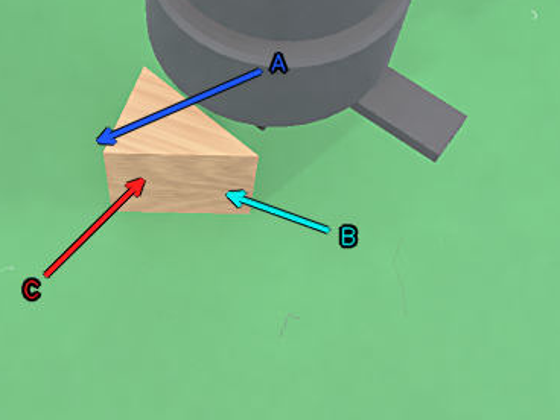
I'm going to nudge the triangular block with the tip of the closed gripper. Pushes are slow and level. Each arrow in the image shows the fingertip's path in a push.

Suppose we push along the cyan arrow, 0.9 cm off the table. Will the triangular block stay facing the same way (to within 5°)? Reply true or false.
true
